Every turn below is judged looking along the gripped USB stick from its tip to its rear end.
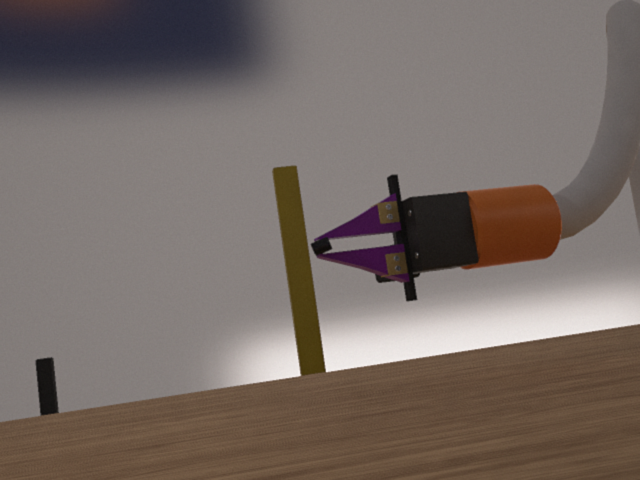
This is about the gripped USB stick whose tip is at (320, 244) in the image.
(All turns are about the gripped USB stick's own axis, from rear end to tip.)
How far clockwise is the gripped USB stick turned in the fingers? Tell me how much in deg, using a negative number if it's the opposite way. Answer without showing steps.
-15
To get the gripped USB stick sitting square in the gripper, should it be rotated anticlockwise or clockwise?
Clockwise
